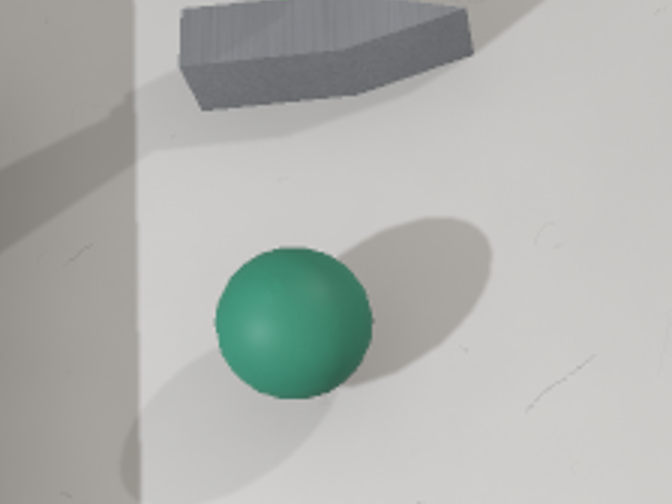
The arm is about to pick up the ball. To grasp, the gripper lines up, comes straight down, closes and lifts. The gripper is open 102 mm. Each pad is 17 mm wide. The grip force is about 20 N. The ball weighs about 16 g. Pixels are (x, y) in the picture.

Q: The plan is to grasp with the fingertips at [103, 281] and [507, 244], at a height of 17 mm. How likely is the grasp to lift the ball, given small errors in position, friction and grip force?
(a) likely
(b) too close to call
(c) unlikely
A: b
